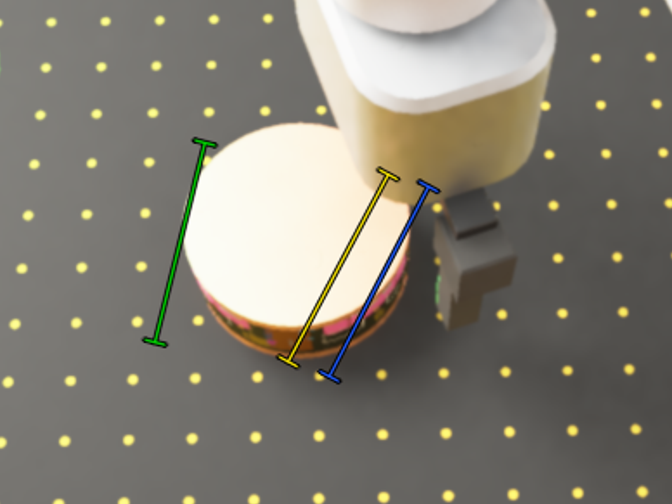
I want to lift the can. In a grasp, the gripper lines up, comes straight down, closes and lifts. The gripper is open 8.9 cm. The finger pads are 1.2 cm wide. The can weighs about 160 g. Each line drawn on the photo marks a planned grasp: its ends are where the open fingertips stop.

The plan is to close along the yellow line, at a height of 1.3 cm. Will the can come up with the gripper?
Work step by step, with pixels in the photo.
Open fingertips: (288, 361) and (388, 174)
Way in: clear.
The fingers overlap it by 2.2 cm from their tips.
Width at the pads: 8.1 cm
Once gripped, the pads press on it about 20° from head-on.
Weight: about 160 g
Center of mass: (300, 241), 1.8 cm horizontally from the middle of where it's gripped
The pads can hold that.
Answer: Yes.
